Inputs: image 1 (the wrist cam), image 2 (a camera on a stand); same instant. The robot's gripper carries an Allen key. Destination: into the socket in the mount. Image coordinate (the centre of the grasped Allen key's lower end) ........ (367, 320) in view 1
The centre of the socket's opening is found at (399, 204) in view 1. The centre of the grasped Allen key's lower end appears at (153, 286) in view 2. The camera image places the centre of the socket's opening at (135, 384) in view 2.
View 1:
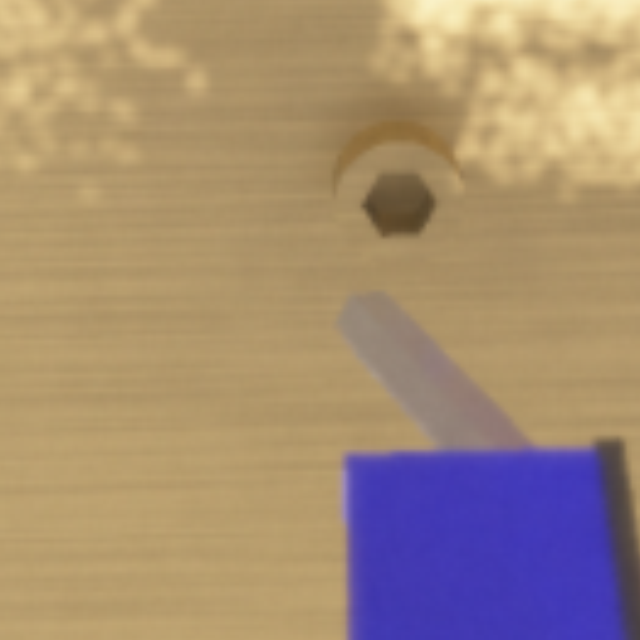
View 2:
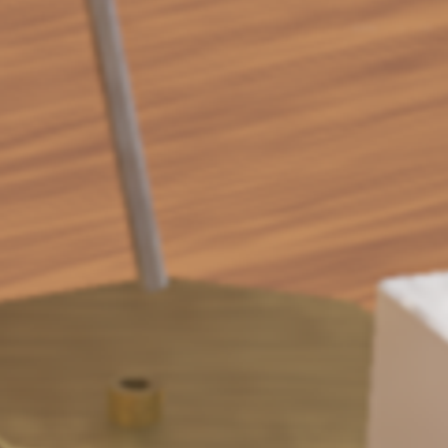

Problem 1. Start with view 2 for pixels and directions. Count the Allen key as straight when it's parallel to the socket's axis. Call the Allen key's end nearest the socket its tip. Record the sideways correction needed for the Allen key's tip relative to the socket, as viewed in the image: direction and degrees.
Left, 12.0°
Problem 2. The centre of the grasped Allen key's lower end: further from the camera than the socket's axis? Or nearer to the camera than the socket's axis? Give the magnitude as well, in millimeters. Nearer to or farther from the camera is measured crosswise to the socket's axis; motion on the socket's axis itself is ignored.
2.5 mm further
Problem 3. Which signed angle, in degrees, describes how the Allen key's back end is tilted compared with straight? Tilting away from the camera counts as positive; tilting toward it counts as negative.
-4.4°
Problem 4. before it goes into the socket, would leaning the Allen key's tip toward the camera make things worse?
no
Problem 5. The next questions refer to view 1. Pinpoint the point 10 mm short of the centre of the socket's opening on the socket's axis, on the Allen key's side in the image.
(407, 266)
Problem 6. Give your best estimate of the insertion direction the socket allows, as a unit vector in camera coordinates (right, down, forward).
[0.00, -0.23, 0.97]
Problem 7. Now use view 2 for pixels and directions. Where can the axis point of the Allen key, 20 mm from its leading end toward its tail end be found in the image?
(122, 124)
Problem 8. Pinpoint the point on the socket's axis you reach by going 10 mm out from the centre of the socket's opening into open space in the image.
(138, 300)
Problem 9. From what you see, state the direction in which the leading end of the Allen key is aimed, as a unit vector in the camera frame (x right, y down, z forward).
[0.20, 0.88, 0.42]
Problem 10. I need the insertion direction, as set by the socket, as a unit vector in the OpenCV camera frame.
[-0.01, 0.93, 0.37]
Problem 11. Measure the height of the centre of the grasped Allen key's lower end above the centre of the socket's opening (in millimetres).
10.8
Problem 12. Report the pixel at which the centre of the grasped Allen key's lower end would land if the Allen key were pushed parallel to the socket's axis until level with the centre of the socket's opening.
(150, 376)
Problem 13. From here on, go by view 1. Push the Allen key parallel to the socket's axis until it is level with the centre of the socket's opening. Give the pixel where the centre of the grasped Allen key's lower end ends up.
(361, 249)
